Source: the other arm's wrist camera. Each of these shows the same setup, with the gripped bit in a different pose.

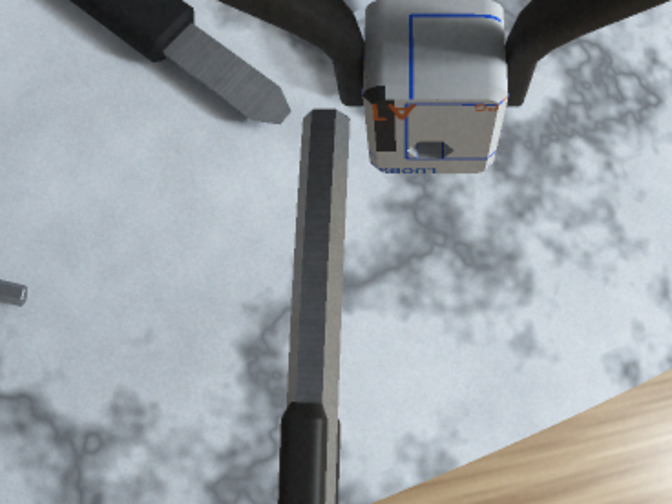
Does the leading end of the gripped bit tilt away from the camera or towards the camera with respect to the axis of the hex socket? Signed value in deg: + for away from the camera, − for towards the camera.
-4
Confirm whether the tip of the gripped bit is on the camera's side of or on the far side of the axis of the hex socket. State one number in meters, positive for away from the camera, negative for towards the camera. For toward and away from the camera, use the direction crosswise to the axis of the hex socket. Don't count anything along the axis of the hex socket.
-0.0161
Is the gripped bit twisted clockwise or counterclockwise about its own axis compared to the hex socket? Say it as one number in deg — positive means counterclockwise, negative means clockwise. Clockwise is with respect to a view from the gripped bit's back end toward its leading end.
+2
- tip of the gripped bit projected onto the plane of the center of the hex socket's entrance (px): [327, 101]

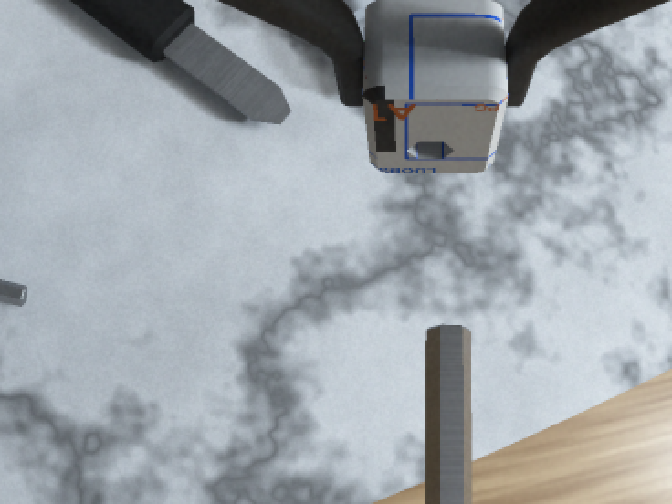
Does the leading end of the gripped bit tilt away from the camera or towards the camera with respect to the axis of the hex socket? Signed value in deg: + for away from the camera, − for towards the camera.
-1
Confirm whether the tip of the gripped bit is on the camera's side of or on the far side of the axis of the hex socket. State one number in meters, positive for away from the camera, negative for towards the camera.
-0.0004
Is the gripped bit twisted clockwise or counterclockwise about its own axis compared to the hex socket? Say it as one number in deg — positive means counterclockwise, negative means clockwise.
-6
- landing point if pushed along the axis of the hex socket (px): [446, 149]

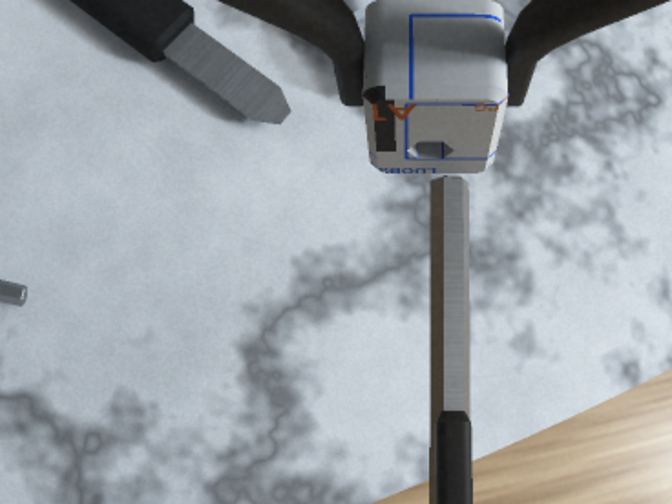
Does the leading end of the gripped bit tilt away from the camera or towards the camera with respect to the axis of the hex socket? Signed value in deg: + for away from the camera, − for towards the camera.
-8
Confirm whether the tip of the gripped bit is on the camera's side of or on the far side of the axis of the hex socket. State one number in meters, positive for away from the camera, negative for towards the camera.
+0.0103
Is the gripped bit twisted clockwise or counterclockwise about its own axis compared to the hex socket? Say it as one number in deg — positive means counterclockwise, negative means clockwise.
-9
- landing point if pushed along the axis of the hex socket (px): [449, 175]

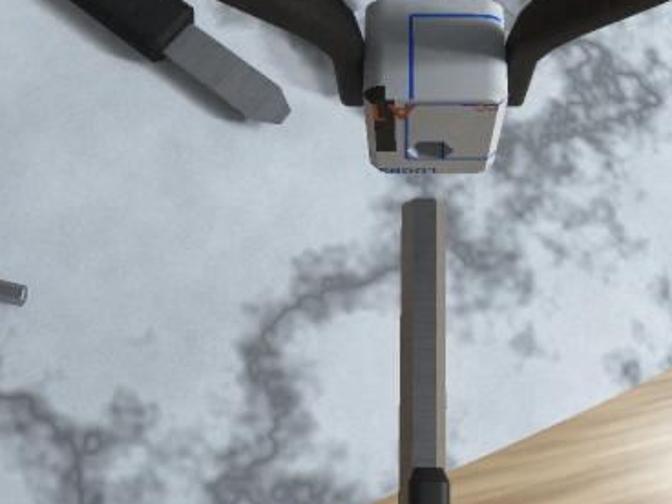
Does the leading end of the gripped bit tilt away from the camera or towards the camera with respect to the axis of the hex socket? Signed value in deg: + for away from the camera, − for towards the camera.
-1
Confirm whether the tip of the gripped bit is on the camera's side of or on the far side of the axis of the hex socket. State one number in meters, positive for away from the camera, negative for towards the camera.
-0.0018
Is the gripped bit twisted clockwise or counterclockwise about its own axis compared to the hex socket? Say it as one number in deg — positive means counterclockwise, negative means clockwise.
-4
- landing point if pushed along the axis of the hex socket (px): [423, 145]

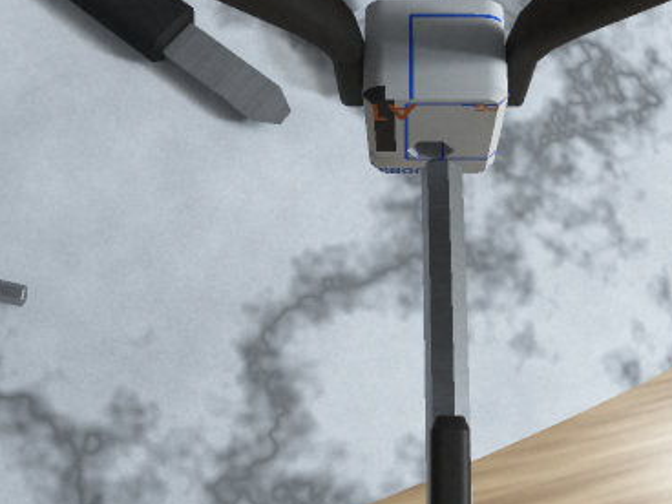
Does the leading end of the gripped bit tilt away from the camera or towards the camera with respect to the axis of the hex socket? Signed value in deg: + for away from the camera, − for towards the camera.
-1
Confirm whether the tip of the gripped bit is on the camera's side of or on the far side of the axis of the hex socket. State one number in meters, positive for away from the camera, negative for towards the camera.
+0.0012
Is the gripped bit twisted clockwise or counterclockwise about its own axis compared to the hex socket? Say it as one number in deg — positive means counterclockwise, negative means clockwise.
+14
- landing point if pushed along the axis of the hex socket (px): [441, 153]

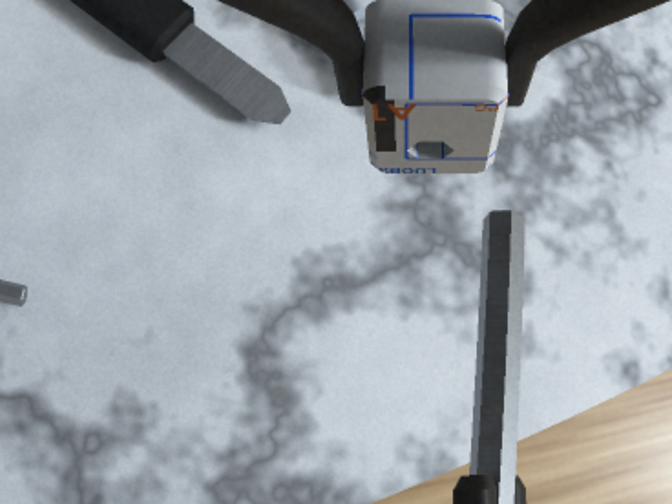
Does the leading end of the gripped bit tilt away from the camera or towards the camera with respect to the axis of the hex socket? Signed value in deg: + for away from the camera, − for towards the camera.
+3
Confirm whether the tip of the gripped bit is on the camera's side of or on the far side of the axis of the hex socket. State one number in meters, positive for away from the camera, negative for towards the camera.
+0.0018
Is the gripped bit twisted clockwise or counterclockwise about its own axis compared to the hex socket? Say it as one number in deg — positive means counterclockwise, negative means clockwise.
+16
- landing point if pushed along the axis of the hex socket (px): [501, 153]

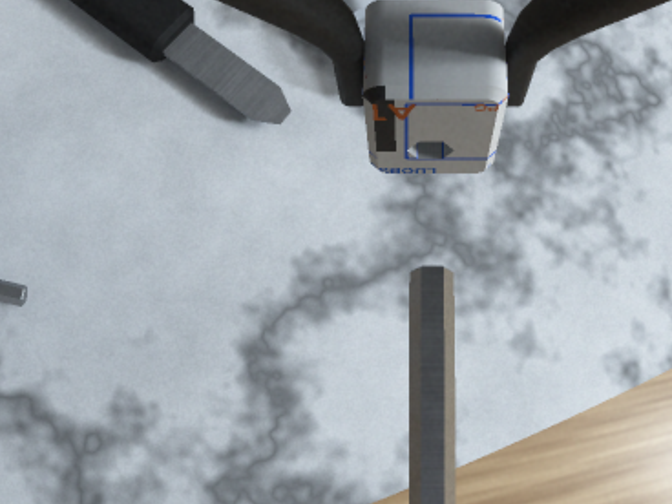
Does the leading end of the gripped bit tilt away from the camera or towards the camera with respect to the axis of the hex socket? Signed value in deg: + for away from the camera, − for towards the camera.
0
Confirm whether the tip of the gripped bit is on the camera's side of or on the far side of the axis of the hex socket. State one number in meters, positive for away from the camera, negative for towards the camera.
0.0000
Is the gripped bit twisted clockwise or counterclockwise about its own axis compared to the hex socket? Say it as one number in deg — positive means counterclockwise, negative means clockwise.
0
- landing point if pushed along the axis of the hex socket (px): [430, 150]

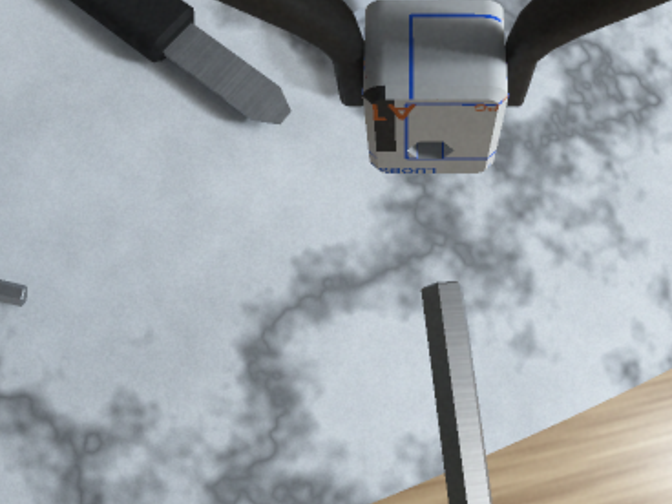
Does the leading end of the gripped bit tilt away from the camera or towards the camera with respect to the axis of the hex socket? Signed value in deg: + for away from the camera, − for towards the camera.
0
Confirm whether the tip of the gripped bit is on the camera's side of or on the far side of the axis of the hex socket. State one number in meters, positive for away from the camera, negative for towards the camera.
0.0000
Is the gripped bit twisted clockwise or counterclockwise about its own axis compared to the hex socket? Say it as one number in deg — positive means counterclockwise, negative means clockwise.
-18
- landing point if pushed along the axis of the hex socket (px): [440, 150]
